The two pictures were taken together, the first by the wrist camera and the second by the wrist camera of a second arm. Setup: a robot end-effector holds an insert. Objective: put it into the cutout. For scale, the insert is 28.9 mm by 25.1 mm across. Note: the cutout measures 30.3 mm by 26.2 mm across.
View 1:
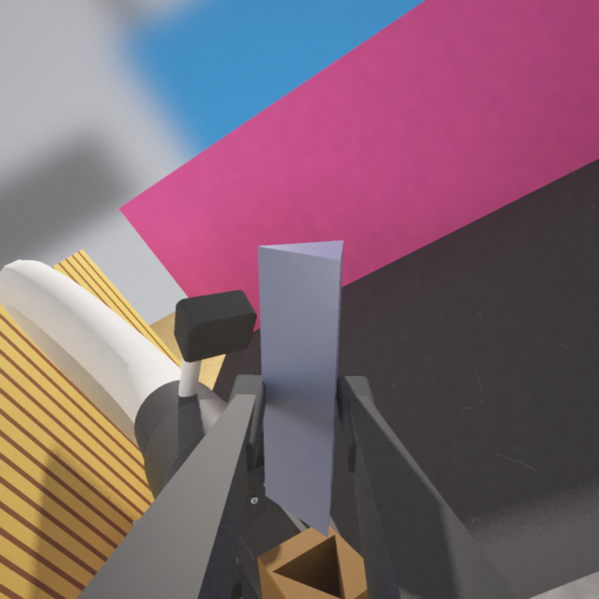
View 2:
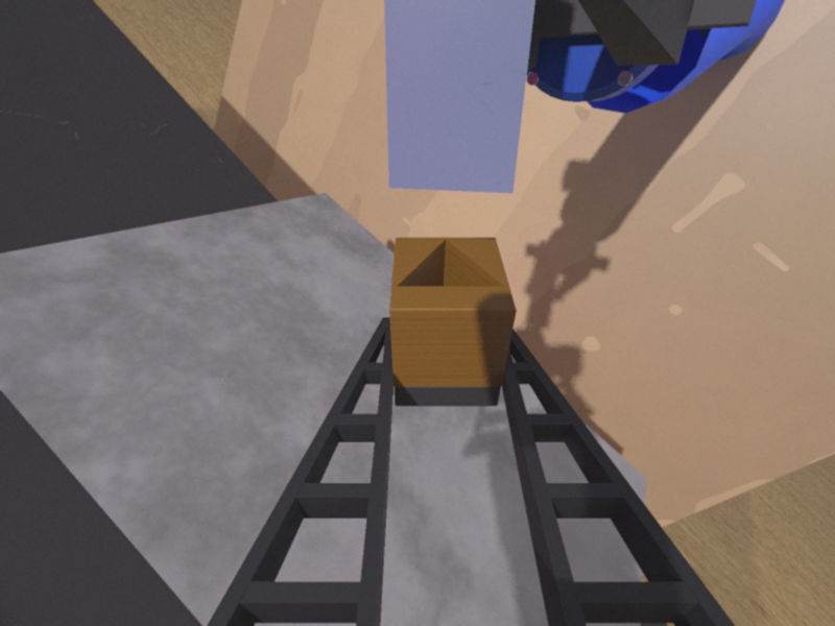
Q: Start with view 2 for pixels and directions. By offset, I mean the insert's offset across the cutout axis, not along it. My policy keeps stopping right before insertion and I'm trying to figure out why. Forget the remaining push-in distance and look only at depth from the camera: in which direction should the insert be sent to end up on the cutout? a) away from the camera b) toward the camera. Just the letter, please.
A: a

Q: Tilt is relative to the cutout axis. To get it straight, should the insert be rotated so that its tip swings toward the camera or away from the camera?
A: Away from the camera

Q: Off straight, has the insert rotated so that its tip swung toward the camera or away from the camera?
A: Toward the camera
